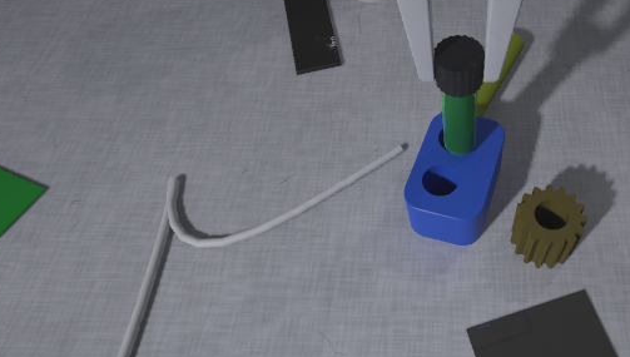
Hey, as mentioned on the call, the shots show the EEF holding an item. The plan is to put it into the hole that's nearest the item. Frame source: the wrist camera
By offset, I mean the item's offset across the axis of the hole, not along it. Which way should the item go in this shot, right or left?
It should go left.

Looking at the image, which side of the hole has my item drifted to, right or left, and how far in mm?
Right, 2 mm

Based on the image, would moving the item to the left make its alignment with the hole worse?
No

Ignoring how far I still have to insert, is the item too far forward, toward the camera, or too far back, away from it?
It's too far forward.
